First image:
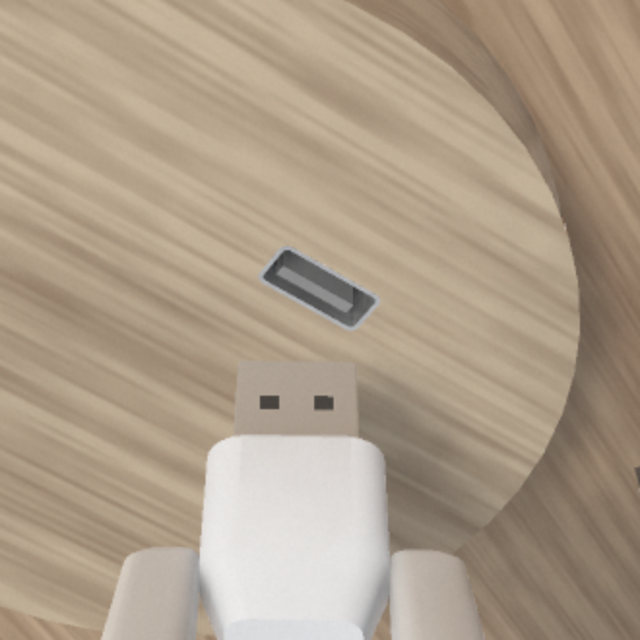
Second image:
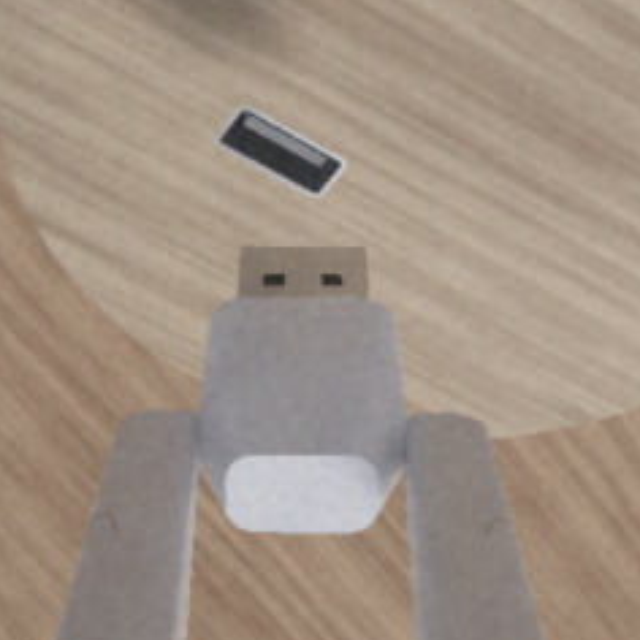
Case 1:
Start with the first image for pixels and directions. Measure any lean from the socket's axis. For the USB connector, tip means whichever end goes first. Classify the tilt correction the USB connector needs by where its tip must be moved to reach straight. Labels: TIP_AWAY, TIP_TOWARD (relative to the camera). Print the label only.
TIP_AWAY
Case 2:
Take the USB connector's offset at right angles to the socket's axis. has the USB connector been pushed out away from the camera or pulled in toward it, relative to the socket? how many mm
pulled in toward the camera, 1 mm
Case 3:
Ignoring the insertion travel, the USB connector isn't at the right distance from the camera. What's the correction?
Move it farther from the camera.
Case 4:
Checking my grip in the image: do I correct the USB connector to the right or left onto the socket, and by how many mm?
Right, 2 mm
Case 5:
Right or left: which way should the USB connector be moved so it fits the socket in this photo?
right
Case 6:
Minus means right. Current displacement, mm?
2 mm
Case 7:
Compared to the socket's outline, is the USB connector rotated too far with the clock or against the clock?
against
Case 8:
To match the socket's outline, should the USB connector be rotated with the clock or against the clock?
with
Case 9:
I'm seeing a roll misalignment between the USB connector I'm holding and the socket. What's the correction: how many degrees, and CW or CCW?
34° CW
